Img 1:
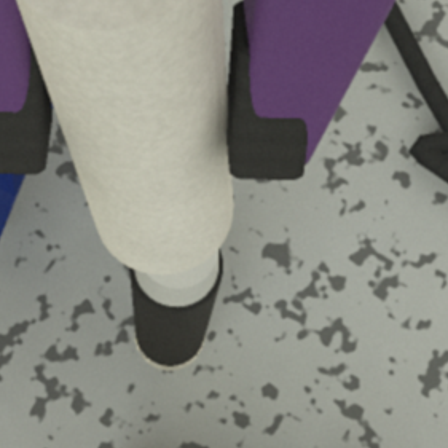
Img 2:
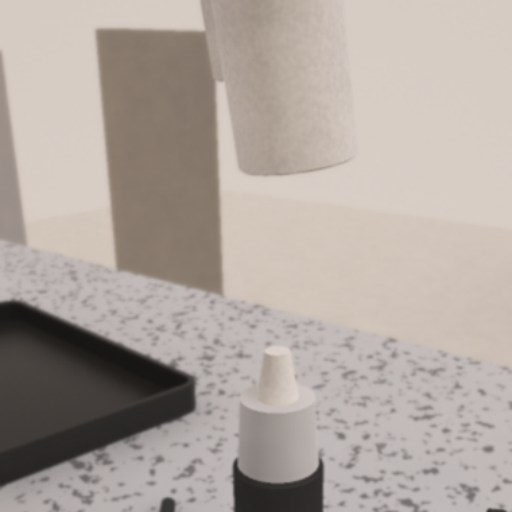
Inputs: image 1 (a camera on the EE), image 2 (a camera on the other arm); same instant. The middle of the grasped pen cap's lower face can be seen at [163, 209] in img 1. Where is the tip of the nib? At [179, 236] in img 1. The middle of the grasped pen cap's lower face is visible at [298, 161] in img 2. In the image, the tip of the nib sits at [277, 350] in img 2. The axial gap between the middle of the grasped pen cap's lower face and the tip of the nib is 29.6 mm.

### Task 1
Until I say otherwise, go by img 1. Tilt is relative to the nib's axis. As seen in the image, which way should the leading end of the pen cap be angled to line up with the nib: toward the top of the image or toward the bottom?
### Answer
top
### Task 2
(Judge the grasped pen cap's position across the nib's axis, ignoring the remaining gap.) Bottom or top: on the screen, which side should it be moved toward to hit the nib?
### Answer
top
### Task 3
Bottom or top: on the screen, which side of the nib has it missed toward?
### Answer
bottom
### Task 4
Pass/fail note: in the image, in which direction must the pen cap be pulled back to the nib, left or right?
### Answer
Right
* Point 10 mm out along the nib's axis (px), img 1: [180, 220]
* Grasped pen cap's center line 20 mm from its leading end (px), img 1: [150, 140]
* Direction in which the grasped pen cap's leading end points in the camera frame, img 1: [0.09, 0.40, 0.91]
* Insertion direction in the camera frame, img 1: [0.01, 0.29, 0.96]
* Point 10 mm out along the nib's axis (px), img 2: [276, 289]
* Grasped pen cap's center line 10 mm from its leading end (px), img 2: [288, 87]
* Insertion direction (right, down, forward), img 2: [0.01, 0.93, 0.37]
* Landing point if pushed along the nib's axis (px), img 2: [297, 357]
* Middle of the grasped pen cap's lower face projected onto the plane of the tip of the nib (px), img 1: [161, 260]
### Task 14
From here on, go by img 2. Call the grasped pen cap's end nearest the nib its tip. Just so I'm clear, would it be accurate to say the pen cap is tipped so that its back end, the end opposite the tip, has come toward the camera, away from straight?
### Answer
Yes
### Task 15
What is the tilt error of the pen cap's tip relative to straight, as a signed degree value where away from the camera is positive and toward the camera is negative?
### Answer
+4°
